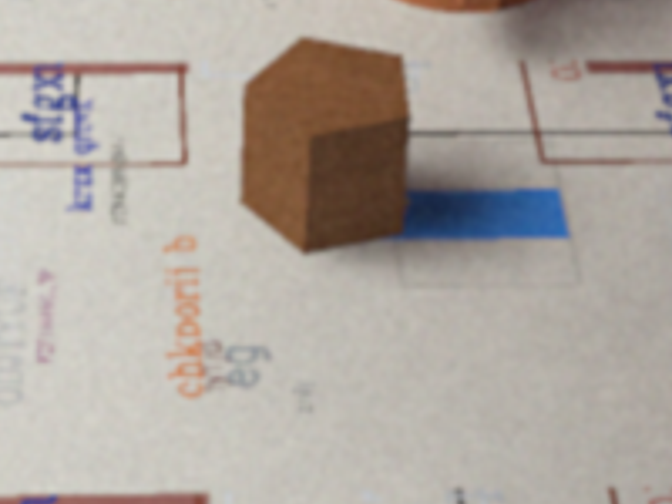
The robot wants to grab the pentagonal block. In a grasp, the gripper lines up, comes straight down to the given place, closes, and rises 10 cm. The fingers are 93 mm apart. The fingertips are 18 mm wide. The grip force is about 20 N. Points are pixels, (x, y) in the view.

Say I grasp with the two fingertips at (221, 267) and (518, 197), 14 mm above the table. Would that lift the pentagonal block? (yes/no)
no
